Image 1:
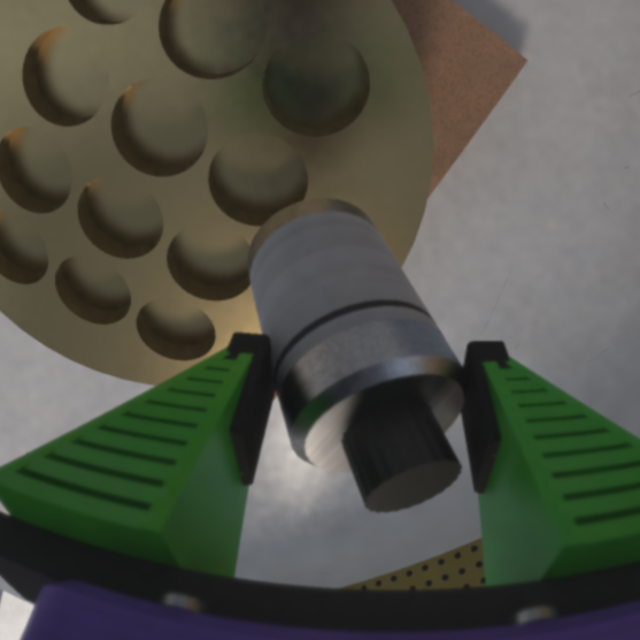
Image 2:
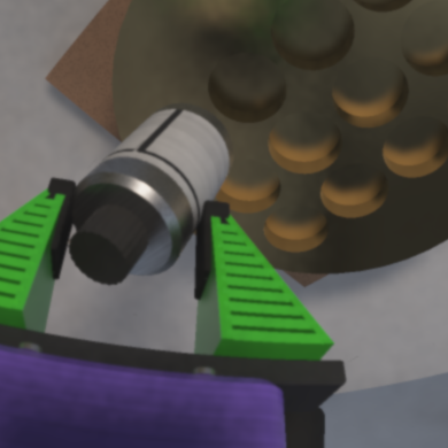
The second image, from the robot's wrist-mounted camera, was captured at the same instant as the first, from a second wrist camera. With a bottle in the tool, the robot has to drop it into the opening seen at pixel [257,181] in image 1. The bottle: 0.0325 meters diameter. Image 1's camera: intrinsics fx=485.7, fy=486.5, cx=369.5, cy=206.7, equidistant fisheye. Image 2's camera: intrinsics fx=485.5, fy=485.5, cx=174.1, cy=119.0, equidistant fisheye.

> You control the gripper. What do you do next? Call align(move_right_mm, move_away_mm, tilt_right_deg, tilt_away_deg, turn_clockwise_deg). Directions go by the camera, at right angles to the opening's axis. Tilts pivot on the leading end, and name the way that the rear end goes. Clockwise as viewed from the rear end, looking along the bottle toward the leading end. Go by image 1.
align(-16.5, 3.1, -12, -4, 0)
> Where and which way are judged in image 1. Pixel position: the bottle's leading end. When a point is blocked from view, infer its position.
(312, 252)
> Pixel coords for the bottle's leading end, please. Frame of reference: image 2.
(189, 145)
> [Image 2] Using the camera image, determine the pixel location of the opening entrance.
(247, 89)
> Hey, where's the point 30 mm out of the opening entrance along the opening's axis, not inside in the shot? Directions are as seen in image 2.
(242, 126)
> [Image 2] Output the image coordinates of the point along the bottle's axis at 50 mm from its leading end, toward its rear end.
(122, 228)
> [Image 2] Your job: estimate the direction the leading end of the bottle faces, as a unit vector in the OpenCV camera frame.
[0.37, -0.38, 0.85]
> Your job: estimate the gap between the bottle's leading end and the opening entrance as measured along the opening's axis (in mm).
47.4 mm
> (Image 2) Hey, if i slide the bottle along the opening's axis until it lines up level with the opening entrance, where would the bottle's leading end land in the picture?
(207, 82)
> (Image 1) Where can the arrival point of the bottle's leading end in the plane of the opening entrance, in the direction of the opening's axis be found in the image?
(308, 176)
